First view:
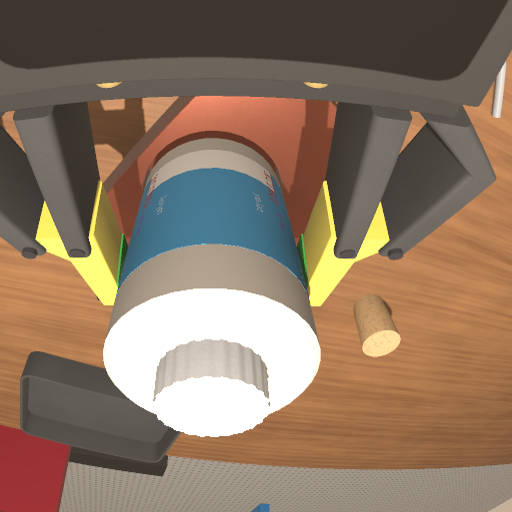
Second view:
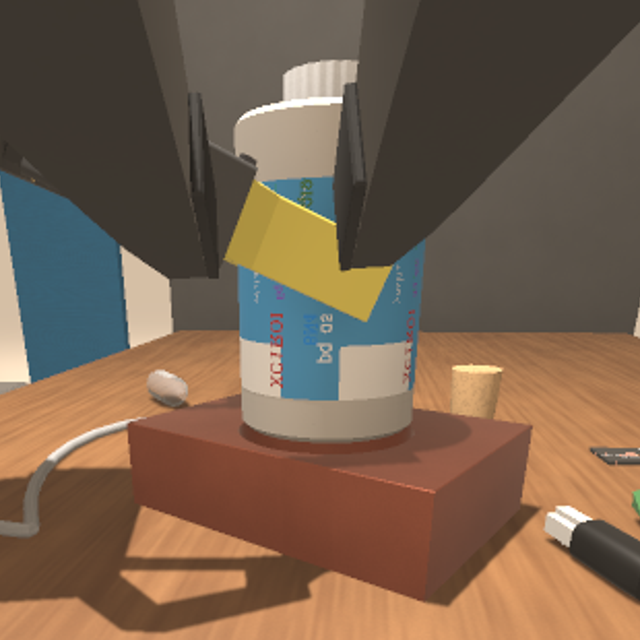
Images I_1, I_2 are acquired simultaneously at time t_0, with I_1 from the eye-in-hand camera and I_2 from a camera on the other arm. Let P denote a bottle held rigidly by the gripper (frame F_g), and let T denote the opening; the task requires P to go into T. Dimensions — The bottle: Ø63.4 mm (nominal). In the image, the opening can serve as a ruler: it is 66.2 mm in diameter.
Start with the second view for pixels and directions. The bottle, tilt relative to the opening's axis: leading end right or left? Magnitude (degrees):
0.0°
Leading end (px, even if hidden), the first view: (212, 199)
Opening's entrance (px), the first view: (212, 196)
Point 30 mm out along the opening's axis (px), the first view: (212, 231)
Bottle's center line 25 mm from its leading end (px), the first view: (212, 229)
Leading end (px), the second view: (325, 420)
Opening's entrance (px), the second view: (325, 428)
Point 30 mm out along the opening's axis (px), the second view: (327, 348)
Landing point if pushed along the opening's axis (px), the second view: (325, 428)
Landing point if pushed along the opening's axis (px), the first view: (212, 196)
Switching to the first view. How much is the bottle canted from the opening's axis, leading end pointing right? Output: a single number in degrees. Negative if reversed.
0.1
